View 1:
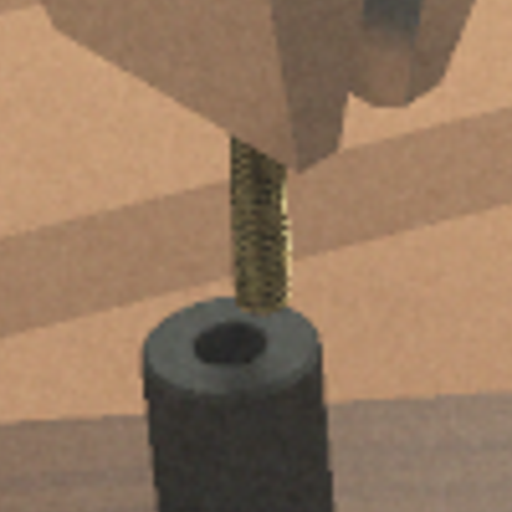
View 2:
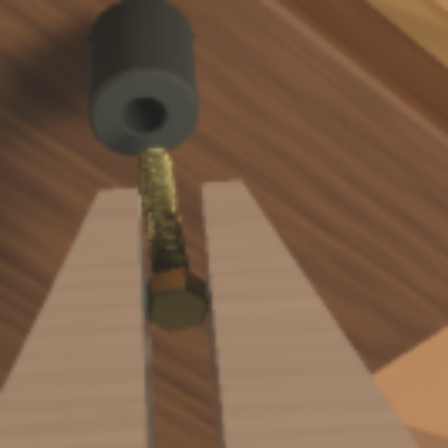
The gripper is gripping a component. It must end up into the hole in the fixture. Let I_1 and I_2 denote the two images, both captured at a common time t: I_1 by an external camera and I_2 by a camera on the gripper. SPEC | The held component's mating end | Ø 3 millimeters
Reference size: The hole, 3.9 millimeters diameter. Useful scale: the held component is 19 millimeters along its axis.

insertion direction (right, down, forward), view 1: [0.08, 0.77, 0.63]
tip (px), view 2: (152, 160)
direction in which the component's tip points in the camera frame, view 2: [0.00, -0.68, 0.73]
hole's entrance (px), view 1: (229, 343)
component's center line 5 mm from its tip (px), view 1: (259, 219)
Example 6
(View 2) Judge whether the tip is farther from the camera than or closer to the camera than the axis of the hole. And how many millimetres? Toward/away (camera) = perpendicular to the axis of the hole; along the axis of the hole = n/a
2.2 mm farther
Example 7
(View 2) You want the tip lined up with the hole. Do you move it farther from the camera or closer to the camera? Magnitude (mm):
2.2 mm closer
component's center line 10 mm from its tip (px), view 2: (165, 235)
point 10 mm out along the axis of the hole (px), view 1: (214, 186)
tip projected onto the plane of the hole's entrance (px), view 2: (151, 136)
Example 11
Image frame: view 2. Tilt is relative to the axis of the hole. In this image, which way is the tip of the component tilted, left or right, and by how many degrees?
Left, 4.2 degrees
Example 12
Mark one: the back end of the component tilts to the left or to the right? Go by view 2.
right
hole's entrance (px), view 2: (143, 116)
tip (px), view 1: (261, 301)
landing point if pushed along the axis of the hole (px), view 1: (266, 354)
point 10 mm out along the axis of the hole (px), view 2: (146, 189)
